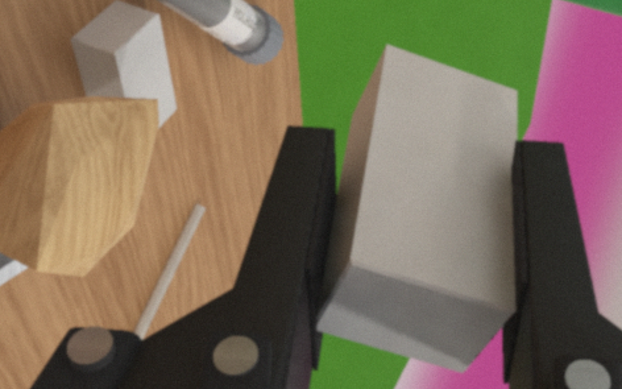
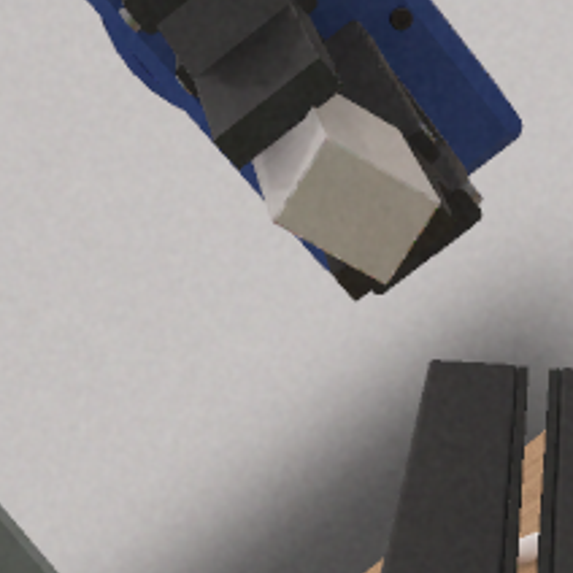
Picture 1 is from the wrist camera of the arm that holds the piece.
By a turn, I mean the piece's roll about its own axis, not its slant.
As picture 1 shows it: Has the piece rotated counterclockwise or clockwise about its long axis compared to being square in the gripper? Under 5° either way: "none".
Clockwise
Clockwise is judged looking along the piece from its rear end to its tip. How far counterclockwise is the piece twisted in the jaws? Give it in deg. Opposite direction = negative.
-19.3
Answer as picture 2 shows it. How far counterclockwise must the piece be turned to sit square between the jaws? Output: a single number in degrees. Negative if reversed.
-19.3
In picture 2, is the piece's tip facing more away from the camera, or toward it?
Toward
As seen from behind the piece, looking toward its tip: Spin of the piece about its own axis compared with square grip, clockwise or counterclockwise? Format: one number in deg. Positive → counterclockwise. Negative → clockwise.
-19.3
